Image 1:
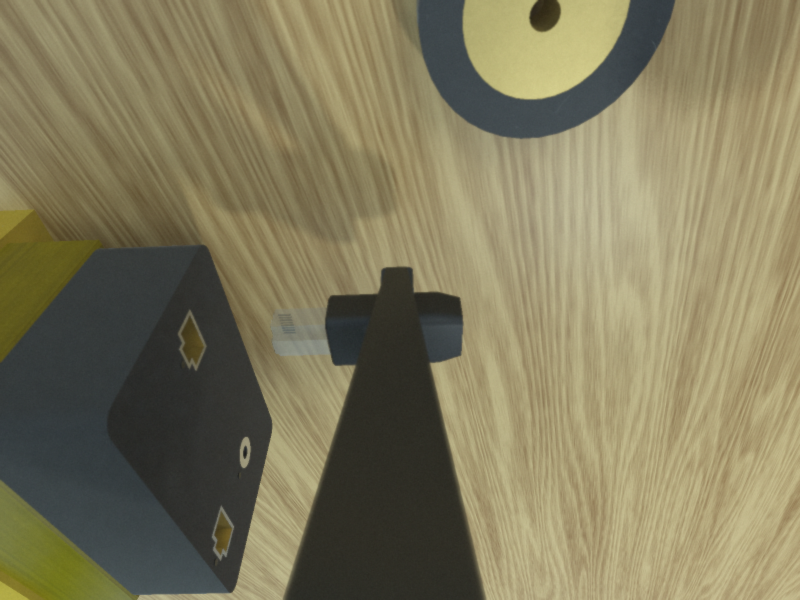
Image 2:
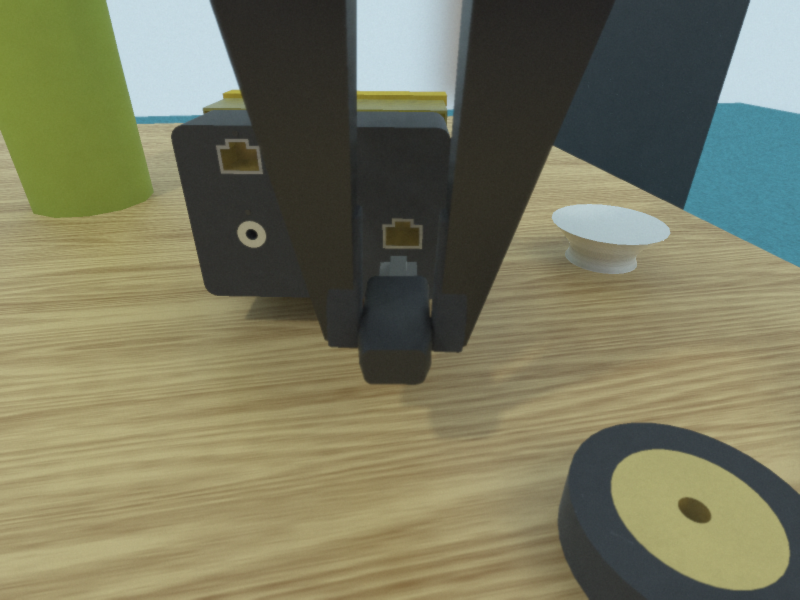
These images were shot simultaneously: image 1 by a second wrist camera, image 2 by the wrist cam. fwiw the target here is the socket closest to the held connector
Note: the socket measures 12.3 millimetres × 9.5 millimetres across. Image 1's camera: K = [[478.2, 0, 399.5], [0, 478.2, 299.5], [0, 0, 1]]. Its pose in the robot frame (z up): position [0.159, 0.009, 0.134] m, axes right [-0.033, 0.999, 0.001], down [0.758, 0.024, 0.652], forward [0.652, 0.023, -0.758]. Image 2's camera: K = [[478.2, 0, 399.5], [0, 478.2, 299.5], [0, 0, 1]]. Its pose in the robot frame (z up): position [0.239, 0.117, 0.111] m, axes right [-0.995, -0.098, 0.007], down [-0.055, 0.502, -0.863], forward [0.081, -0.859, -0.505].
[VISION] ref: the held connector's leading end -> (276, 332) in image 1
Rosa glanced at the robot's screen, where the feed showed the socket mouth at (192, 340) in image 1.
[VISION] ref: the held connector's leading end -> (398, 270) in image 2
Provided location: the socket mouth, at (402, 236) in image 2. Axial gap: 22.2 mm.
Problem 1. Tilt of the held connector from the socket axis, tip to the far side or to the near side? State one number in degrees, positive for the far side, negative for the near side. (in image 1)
0
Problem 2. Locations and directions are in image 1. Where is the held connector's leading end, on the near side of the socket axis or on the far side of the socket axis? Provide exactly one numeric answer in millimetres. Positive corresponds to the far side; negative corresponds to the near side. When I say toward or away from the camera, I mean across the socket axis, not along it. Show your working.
Image 1: tip at (276, 332), socket at (192, 340)
Image 2: tip at (398, 270), socket at (402, 236)
Let g be the gap along the axis, d the offset away from image 1's camera, and s the offset downward in image 1
s ≈ -1.3 mm
In image 1 it looks 21.2 mm out along the axis: 0.91 g + 0.42 d = 21.2
In image 2 it looks -0.8 mm across the axis (right is positive): -0.68 d - 0.73 s = -0.8
Solving: g = 22.1 mm, d = 2.6 mm
Answer: 2.6
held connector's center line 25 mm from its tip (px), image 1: (367, 329)
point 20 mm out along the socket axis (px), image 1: (266, 338)
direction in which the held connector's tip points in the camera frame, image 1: [-1.00, 0.04, 0.03]
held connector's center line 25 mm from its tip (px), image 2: (396, 311)
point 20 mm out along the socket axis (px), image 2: (401, 260)
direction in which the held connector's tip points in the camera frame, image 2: [0.02, -0.51, 0.86]
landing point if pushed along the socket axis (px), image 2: (400, 243)
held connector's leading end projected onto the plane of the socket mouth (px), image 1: (197, 335)
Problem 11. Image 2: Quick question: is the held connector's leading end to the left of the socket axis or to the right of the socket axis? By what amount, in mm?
0.8 mm left
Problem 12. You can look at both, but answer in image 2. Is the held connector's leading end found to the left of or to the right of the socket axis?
left
